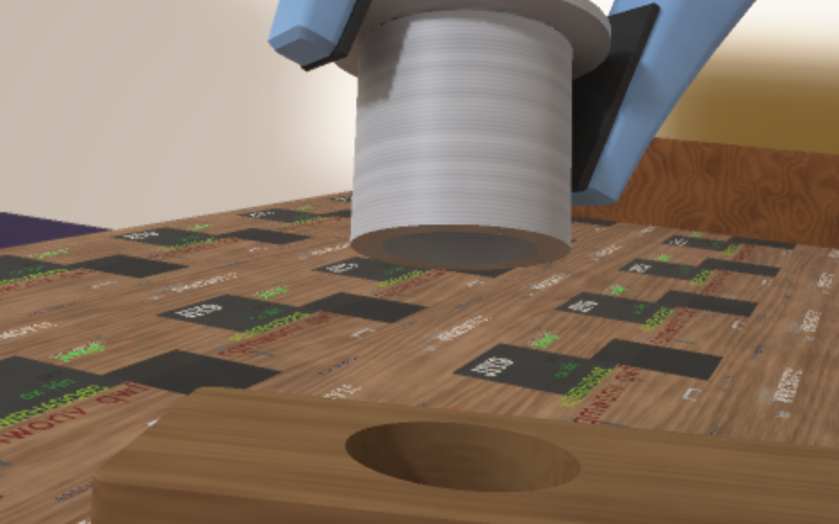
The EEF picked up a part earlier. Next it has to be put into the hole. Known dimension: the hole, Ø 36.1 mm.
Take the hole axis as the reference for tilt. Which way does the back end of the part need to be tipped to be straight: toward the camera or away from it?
The back end needs to be tipped toward the camera.
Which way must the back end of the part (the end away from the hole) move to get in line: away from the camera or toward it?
Toward it
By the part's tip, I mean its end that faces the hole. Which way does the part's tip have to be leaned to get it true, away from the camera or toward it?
Away
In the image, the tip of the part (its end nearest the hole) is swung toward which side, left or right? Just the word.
right
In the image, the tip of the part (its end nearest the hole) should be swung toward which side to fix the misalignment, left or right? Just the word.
left
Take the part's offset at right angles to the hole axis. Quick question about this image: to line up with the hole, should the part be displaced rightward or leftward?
It should be displaced rightward.
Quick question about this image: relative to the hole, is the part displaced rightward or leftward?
It's displaced leftward.
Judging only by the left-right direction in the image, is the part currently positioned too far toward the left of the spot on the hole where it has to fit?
Yes
